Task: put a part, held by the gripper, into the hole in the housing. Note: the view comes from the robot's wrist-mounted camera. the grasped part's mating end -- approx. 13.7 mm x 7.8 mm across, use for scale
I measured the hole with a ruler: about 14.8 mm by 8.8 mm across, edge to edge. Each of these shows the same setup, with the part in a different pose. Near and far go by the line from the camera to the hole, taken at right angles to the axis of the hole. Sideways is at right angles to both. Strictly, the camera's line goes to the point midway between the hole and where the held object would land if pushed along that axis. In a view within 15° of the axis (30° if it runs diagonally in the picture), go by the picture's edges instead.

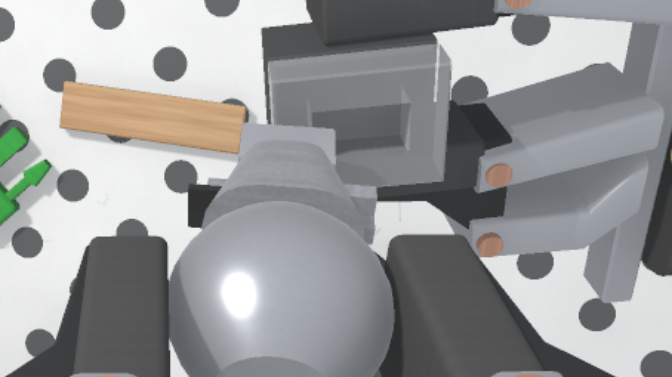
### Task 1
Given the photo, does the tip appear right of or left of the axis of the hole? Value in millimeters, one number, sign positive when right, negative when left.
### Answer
-11.3
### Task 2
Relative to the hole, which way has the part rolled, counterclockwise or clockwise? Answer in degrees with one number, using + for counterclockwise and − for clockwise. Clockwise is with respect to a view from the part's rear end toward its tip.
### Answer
-7.0
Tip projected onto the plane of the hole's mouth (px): [285, 140]
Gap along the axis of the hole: 1.7 mm

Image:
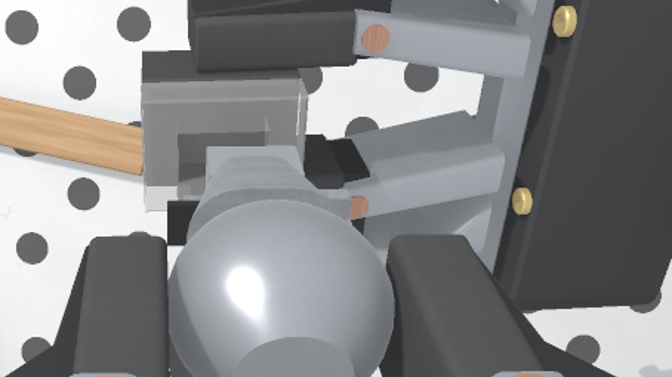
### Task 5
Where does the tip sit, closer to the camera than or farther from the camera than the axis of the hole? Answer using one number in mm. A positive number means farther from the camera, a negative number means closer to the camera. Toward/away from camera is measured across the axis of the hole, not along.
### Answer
0.0
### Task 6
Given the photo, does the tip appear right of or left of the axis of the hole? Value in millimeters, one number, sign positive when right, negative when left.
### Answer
+3.8
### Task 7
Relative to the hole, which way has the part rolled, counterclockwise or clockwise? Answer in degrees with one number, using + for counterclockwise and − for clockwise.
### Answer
-1.3
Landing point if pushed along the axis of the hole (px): [246, 153]
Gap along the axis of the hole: 4.8 mm

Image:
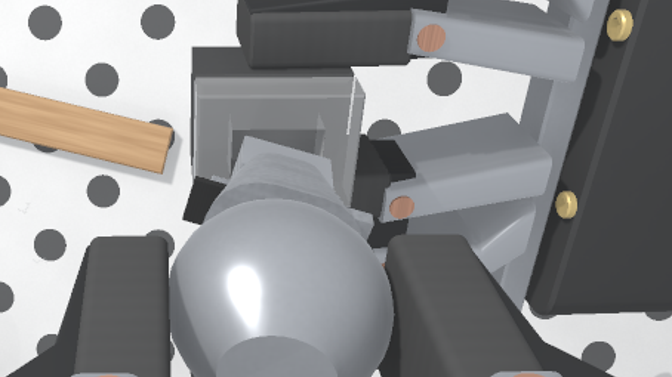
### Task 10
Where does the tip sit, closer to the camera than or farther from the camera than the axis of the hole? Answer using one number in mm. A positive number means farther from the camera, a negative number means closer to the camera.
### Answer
-0.3
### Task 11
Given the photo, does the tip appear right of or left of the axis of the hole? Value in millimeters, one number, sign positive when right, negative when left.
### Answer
-0.1
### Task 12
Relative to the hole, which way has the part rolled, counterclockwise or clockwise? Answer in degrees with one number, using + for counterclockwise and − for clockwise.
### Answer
-14.1
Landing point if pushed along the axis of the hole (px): [276, 153]
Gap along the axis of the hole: 4.9 mm

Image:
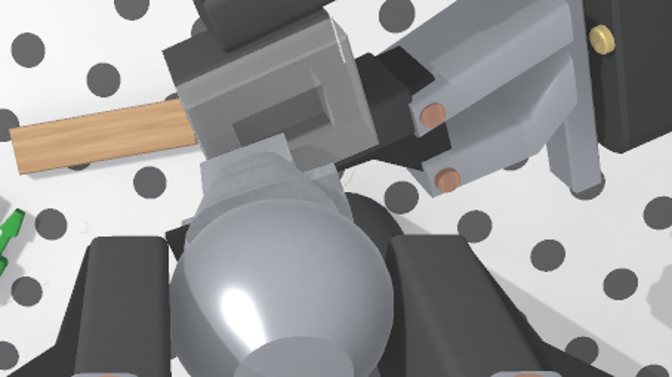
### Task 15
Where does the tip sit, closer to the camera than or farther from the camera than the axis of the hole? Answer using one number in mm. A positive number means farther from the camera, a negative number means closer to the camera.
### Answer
+2.8
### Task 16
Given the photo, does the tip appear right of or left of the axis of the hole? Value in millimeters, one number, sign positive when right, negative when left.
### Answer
-7.7
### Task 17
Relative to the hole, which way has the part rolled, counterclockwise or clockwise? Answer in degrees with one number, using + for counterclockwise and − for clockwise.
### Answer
-0.7
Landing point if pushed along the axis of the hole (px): [247, 163]
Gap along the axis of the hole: 1.2 mm

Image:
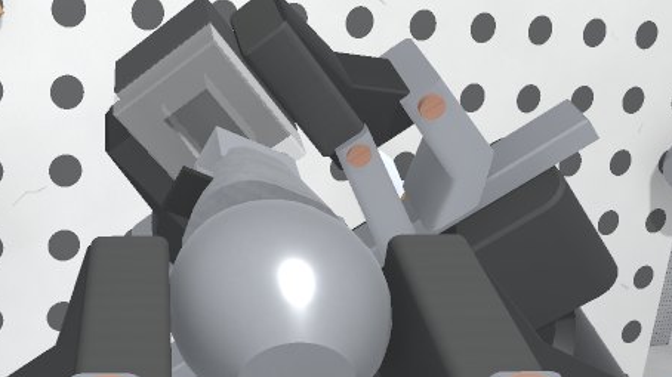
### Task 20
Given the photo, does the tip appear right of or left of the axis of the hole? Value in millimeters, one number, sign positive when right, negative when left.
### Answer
+4.1
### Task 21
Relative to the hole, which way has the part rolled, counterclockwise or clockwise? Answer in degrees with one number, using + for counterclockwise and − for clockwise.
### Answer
+26.2
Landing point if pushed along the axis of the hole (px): [236, 134]
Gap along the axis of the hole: 8.8 mm

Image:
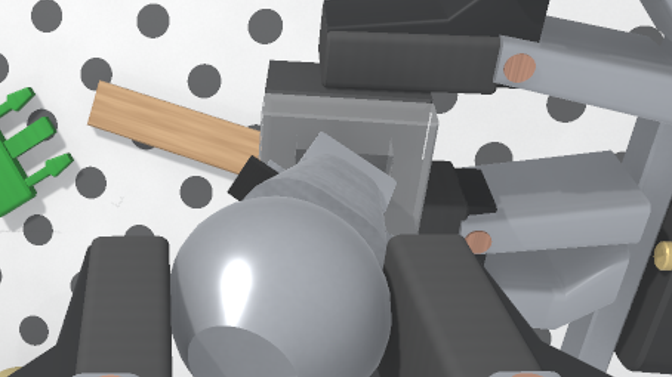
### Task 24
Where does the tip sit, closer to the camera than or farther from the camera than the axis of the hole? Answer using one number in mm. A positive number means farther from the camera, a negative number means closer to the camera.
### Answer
-1.9
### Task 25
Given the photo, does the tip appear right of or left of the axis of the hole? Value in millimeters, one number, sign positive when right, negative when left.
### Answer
+0.7
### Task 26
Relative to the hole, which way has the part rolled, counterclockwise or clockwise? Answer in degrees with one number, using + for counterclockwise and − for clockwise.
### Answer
-26.3
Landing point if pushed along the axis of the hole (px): [345, 166]
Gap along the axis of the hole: 2.0 mm

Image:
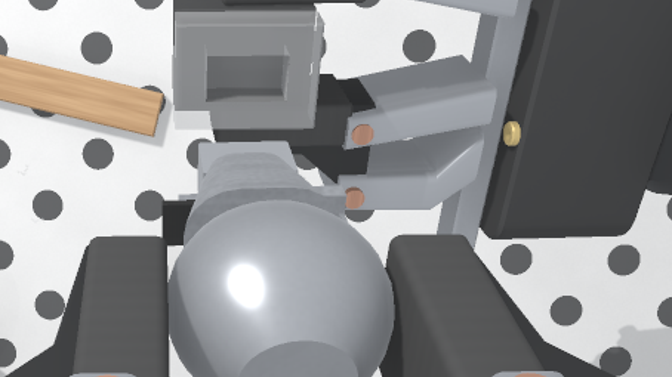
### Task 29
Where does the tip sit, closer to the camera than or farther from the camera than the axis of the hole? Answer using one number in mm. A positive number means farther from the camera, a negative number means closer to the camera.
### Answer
+2.5
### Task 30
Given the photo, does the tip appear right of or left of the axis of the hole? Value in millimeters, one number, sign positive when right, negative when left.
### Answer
-4.0
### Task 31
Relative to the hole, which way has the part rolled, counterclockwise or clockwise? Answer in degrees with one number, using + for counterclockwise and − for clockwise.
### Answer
0.0
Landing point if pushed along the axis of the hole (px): [228, 96]
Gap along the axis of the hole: 26.6 mm

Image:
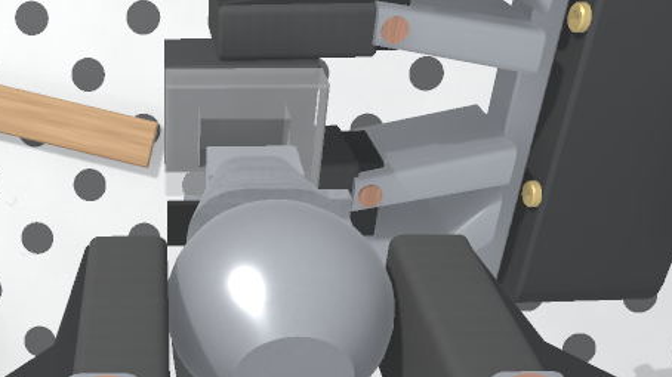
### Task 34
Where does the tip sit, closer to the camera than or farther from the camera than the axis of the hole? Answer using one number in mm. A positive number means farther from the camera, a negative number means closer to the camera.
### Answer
0.0
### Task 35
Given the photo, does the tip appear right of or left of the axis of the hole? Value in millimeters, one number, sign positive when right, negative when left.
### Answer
0.0
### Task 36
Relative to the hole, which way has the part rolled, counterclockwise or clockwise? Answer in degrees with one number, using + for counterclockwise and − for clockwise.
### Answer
0.0
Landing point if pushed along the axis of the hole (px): [244, 143]
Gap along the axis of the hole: 8.4 mm
